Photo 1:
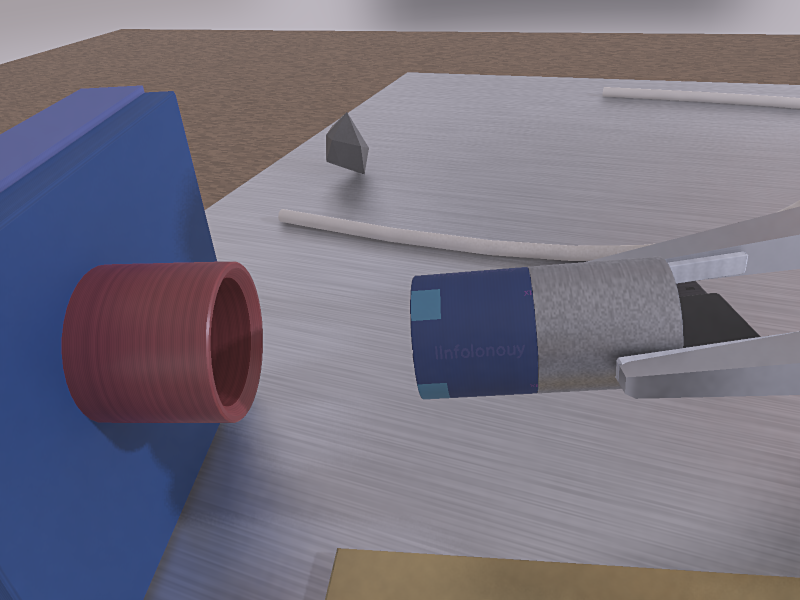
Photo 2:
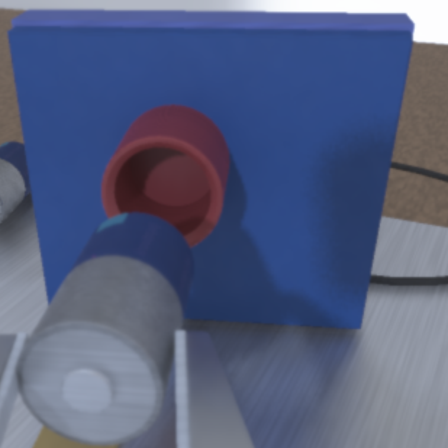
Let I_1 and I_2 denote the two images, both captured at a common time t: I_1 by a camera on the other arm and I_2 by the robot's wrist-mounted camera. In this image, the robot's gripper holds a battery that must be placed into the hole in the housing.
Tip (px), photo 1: (417, 337)
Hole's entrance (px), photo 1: (239, 341)
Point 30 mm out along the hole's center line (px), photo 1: (376, 339)
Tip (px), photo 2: (139, 264)
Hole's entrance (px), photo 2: (161, 198)
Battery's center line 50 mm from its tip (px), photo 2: (88, 388)
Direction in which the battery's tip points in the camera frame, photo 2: [0.13, -0.53, 0.84]
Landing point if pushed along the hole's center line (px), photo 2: (163, 198)
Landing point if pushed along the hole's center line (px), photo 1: (239, 339)
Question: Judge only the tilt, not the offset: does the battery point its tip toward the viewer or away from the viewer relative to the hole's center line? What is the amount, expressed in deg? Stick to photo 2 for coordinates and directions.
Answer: Away, 4°
